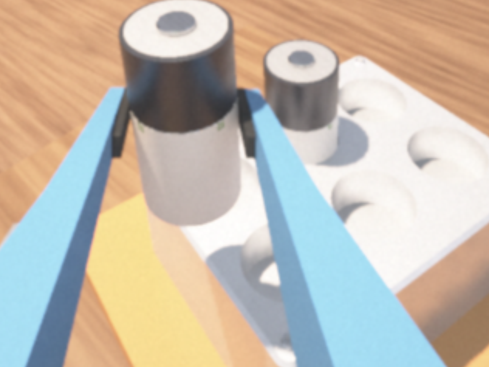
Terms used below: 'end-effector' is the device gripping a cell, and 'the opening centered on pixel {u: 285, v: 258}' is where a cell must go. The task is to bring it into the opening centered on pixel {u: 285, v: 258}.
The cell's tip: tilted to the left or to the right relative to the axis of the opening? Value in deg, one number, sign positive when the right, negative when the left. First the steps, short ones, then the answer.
Tip at (192, 186)
50 mm back along its center line: (175, 25)
If it were straight, that would be at (174, 25)
The difference has a component of 1.9 px to the right
At about 4.45 px/mm, that's 1.9 / 4.45 = 0.4 mm
Its upper end leans asin(0.4 / 50) = 0° that way
Final answer: 0
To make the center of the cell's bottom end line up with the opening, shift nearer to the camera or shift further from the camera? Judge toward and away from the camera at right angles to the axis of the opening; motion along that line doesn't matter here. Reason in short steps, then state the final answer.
Tip at (192, 186), opening at (285, 258)
Gap along the axis ≈ 35.3 mm
Pushed straight in, it lands at (202, 274)
Its miss has a component of 11.3 px nearer to the camera
Scale that way ≈ 3.11 px/mm
Offset = 11.3 / 3.11 = 3.6 mm
Final answer: Further
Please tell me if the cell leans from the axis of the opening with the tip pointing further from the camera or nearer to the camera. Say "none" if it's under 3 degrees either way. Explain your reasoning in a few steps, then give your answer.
If it were straight, the cell would be seen about 43° from end-on
It's seen about 43° from end-on
Its upper end leans 43 - 43 = 0°
Final answer: none
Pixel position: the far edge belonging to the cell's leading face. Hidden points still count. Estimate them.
(193, 150)
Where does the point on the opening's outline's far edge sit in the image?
(280, 220)
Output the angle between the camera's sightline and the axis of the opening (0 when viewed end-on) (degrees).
37
